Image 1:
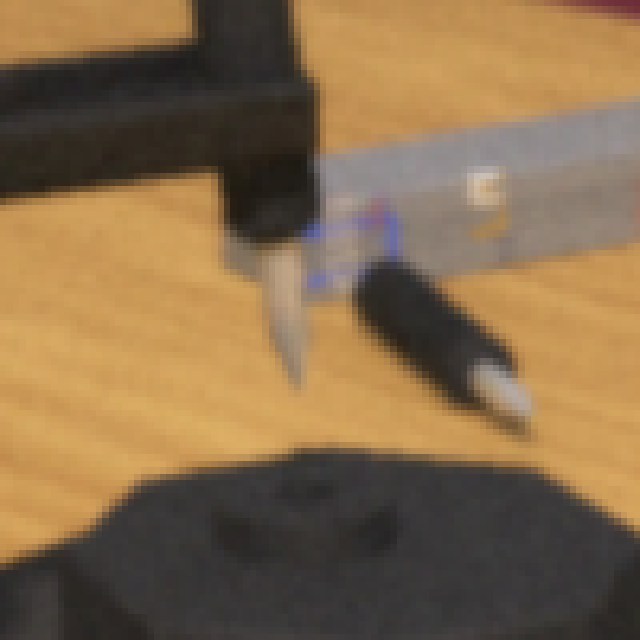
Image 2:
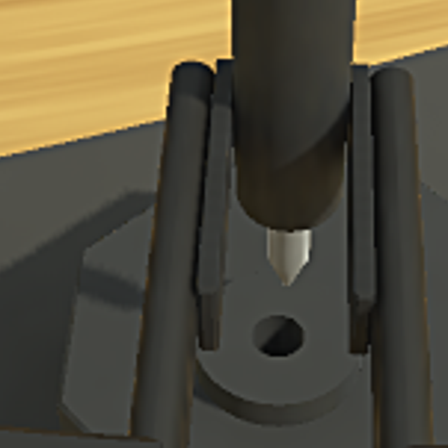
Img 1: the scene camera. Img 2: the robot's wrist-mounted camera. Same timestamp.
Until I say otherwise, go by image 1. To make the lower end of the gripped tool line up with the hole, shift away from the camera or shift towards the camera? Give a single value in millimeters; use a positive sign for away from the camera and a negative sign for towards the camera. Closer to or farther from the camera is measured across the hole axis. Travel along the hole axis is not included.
1

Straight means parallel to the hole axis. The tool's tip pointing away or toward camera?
away

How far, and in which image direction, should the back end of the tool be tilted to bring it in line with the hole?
7° to the right

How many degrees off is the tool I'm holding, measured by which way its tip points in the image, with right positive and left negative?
7°

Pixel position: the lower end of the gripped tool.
[299, 391]

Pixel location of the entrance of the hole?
[304, 492]

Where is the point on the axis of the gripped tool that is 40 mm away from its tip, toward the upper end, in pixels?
[245, 30]

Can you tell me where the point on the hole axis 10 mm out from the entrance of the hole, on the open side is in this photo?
[302, 402]

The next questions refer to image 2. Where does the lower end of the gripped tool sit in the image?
[287, 283]

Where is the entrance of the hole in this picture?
[277, 335]

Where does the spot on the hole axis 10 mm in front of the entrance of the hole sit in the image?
[279, 286]

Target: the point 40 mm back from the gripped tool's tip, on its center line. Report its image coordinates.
[292, 62]

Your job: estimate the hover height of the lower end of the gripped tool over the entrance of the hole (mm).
12 mm

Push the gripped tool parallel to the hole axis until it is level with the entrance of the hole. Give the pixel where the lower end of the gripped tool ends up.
[285, 341]

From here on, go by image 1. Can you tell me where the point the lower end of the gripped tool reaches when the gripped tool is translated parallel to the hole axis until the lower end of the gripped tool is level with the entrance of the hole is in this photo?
[301, 495]

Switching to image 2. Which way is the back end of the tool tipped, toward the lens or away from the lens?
Toward the lens

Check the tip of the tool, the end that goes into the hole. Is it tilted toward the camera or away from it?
Away from it
